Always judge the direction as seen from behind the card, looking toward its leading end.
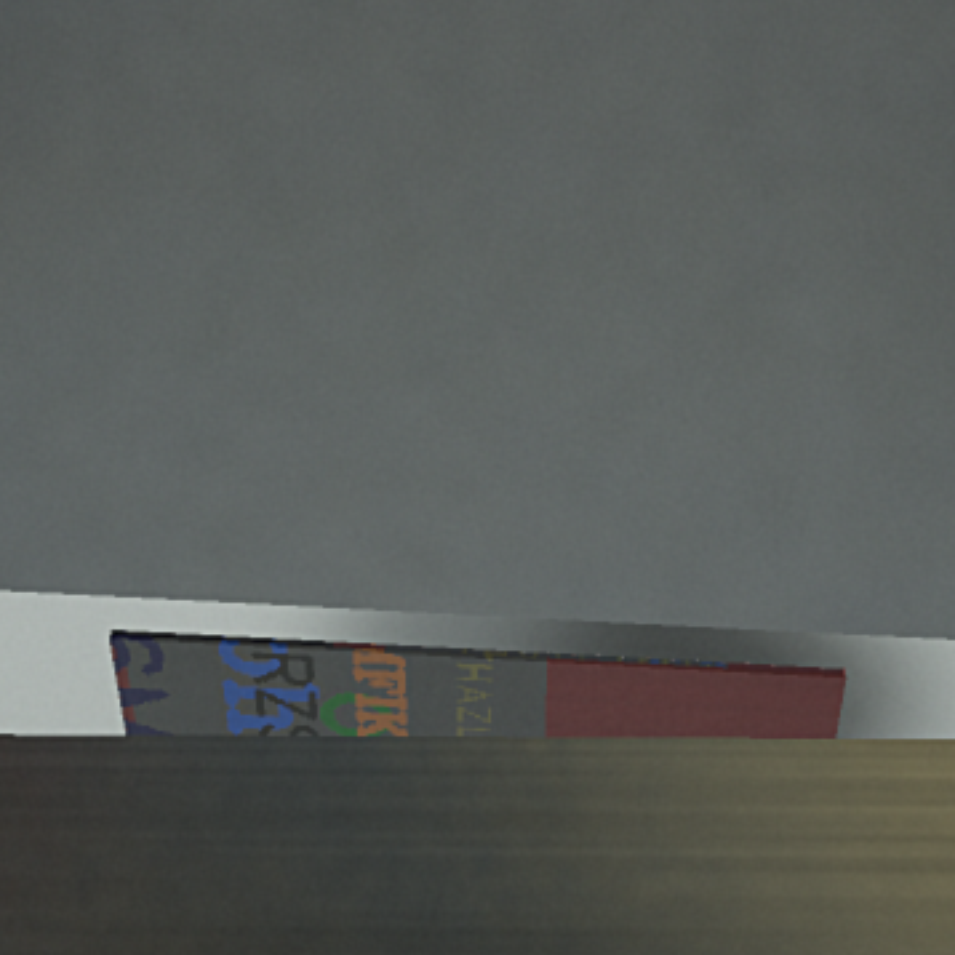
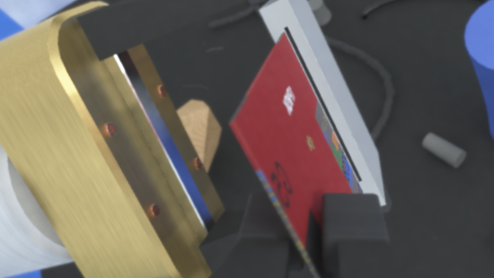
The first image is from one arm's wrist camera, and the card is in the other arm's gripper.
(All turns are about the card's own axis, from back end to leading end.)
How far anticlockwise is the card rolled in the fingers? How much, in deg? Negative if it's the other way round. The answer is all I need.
27
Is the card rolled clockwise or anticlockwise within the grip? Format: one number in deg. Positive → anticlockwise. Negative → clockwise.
27
